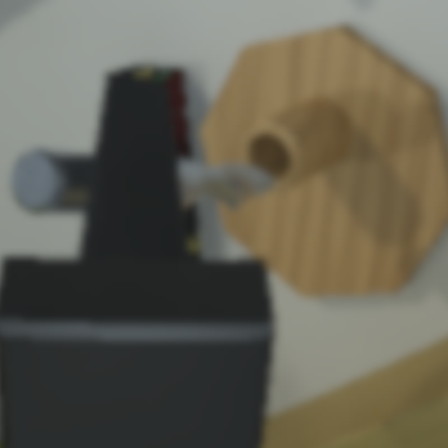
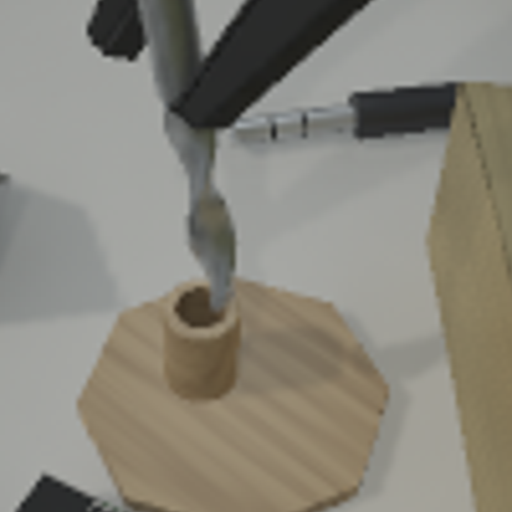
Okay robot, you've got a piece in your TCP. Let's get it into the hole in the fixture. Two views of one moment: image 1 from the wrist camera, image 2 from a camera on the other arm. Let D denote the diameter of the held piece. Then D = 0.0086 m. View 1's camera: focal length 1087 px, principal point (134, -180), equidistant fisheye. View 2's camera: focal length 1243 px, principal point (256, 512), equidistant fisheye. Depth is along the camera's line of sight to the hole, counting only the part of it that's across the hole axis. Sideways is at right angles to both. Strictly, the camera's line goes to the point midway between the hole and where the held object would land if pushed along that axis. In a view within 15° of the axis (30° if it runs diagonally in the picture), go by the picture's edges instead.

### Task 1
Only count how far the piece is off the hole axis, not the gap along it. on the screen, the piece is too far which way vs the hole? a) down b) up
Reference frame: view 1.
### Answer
a
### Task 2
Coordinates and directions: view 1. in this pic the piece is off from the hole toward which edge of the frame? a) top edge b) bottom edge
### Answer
b
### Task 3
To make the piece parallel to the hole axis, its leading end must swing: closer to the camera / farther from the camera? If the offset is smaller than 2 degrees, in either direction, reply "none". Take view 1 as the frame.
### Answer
Closer
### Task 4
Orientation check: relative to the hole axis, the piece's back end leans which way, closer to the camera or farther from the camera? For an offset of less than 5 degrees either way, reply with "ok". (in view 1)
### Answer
Closer
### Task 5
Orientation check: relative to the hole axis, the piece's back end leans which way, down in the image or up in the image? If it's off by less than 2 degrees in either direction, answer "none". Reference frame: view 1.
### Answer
Up
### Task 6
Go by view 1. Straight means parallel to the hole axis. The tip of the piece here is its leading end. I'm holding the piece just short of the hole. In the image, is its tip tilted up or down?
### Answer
Down
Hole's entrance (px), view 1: (269, 157)
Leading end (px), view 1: (254, 187)
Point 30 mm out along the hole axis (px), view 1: (170, 203)
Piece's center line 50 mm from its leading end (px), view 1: (118, 184)
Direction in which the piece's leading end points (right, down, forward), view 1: [0.49, 0.30, 0.82]
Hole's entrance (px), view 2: (201, 307)
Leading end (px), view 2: (222, 296)
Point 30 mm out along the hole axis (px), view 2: (202, 194)
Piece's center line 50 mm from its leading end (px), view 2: (172, 35)
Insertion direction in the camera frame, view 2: [-0.04, 0.49, 0.87]
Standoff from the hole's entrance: 5.7 mm
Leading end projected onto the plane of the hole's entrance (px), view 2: (221, 316)
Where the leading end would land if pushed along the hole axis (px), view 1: (271, 178)
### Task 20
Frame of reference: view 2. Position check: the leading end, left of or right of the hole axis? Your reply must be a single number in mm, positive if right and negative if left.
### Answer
3.7
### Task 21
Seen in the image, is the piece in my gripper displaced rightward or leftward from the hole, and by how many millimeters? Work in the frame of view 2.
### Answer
Rightward, 3.7 mm
